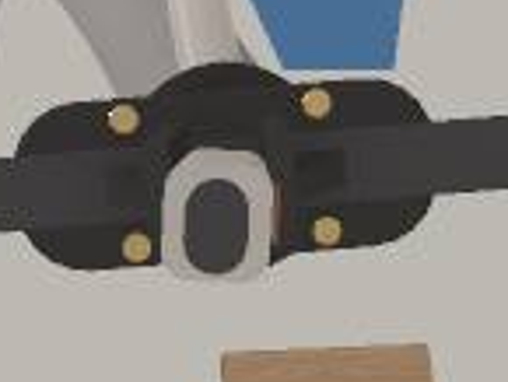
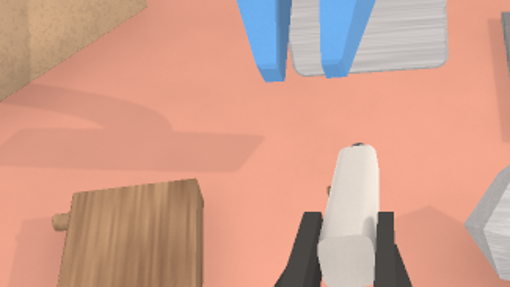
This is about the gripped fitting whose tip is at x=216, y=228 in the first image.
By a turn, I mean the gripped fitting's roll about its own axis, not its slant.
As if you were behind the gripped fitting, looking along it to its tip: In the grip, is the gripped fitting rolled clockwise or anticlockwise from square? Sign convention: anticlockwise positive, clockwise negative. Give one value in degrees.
8
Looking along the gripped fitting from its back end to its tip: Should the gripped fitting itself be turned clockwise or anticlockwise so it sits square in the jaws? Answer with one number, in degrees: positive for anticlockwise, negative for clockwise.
-8
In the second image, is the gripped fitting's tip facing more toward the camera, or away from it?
away
